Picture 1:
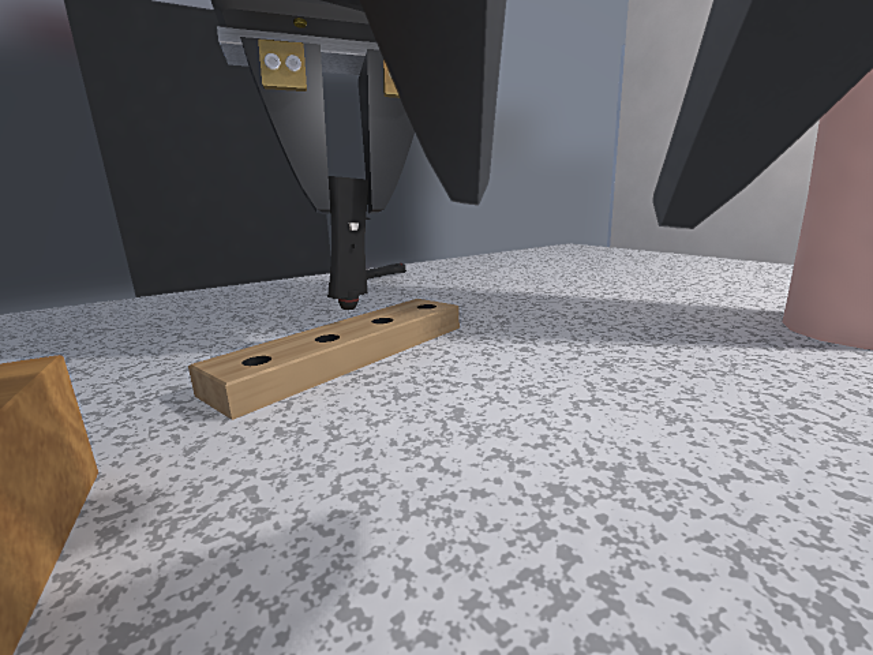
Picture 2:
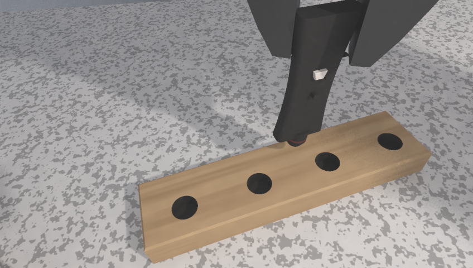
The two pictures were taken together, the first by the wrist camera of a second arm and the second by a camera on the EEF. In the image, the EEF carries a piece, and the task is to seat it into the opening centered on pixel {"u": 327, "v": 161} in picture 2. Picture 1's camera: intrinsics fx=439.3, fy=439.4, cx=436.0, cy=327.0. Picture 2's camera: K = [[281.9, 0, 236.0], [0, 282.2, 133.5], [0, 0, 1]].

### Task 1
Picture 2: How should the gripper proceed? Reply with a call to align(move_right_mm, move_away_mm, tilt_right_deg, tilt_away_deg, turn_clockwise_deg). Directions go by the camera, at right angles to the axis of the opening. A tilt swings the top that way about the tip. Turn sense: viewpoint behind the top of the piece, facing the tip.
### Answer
align(16.5, -1.8, -6, 1, 0)
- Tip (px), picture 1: (348, 308)
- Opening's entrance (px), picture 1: (382, 320)
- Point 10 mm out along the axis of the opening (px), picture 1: (380, 301)
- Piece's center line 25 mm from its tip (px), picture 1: (348, 259)
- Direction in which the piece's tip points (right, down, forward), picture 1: [-0.06, 0.96, 0.28]
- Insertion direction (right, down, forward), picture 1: [0.04, 0.96, 0.29]
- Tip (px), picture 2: (294, 141)
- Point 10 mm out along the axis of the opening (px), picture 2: (331, 147)
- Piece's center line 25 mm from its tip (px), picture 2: (305, 101)
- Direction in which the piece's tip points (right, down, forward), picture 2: [-0.02, 0.66, 0.75]
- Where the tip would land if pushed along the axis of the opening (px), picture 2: (293, 151)
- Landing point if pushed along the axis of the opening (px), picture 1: (349, 323)
